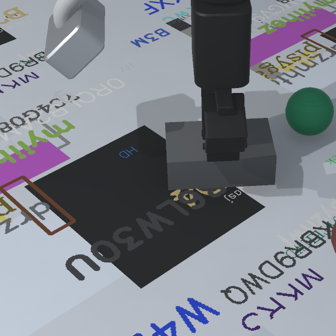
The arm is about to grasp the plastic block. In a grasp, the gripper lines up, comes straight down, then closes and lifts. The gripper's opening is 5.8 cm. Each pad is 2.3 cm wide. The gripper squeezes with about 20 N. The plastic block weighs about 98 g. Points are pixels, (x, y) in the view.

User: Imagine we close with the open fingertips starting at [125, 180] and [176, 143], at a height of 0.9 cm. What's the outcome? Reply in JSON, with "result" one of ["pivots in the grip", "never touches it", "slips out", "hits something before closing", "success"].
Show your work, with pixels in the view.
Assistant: Way in: a finger hits the plastic block at [169, 122].
Answer: {"result": "hits something before closing"}
